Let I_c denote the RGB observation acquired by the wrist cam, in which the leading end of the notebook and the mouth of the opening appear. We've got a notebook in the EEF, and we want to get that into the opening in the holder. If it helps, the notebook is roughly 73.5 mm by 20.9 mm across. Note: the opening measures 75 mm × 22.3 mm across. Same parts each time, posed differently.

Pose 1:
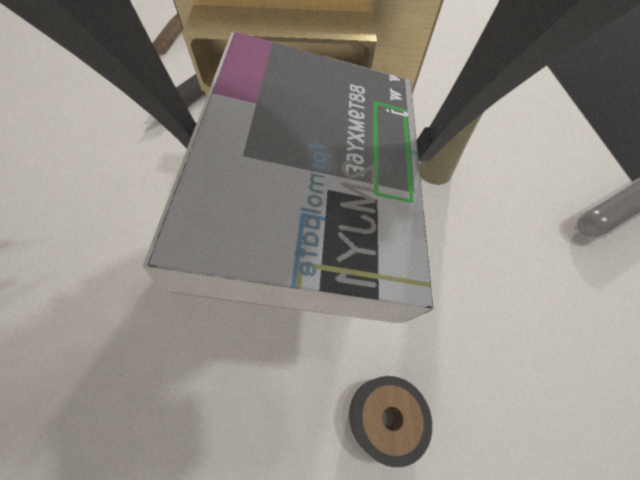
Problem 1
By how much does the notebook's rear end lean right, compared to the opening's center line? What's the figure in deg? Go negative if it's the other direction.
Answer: -3
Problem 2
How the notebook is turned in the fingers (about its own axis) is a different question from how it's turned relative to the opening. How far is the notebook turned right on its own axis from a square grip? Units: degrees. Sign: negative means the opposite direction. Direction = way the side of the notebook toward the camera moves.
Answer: 11

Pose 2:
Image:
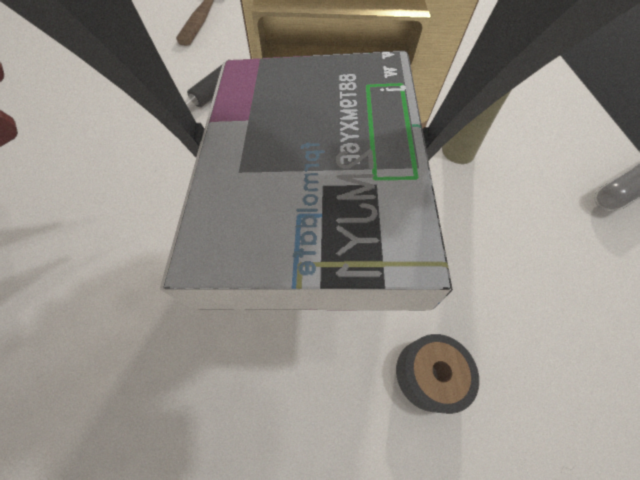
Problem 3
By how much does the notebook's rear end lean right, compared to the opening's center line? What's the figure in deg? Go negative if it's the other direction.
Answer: -1
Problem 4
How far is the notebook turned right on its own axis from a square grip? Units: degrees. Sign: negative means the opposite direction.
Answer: -5

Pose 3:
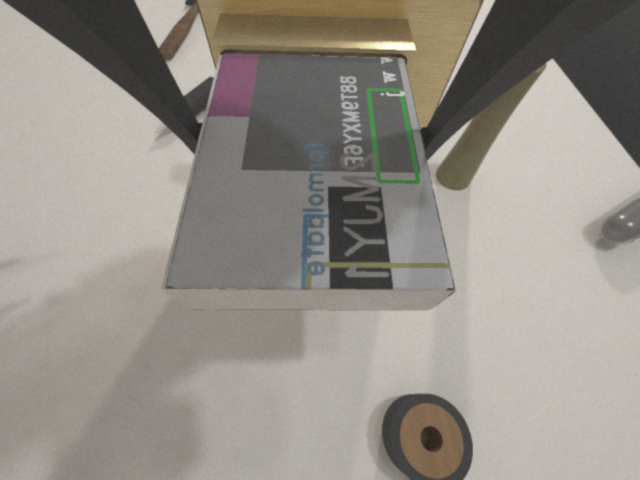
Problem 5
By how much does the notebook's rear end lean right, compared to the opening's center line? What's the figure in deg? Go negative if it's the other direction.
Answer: 0
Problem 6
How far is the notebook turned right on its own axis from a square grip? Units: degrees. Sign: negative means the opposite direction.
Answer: 0

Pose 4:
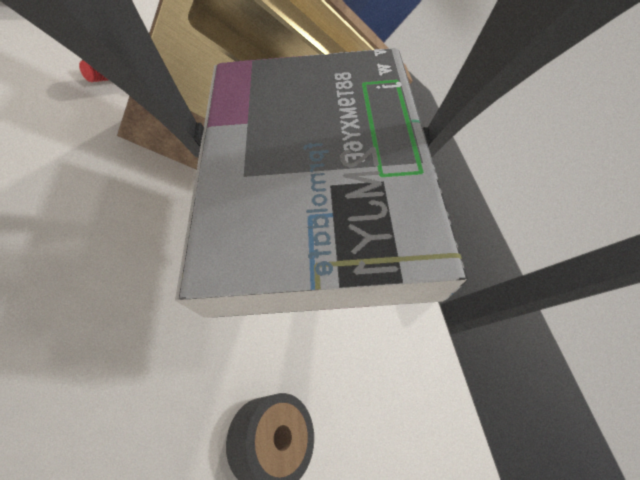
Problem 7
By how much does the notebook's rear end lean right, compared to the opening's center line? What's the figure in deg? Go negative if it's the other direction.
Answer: 0
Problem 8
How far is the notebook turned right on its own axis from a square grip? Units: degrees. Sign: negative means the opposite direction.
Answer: -4

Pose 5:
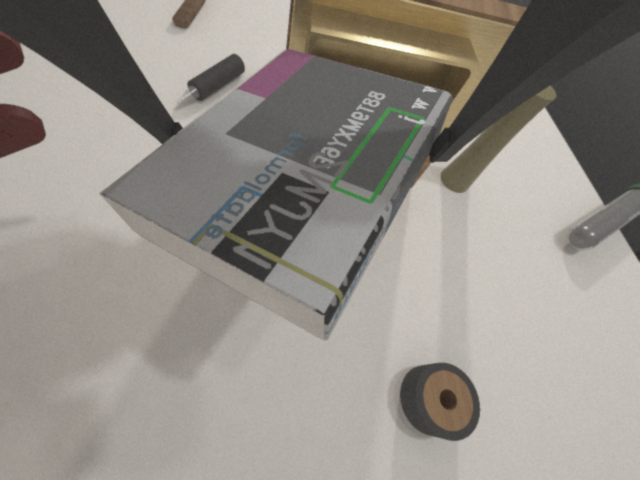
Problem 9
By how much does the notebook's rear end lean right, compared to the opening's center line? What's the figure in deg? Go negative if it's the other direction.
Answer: -27
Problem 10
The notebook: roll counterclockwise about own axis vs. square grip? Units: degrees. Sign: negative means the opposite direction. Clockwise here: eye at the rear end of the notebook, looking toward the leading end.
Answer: 3

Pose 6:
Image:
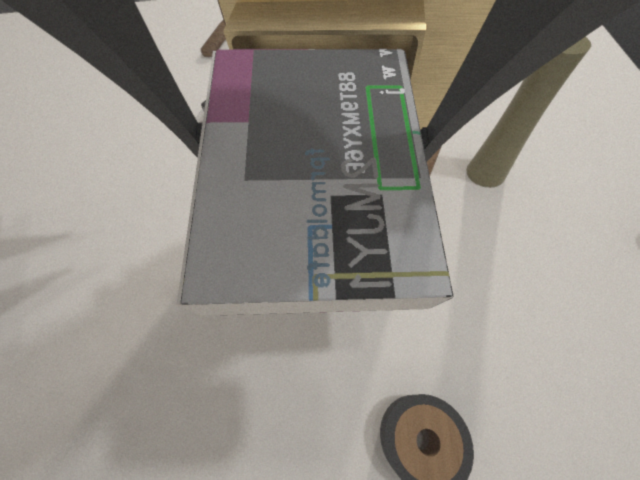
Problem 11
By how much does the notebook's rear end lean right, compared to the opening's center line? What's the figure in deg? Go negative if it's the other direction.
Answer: 9
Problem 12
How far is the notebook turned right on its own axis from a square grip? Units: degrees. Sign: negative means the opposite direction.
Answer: 0
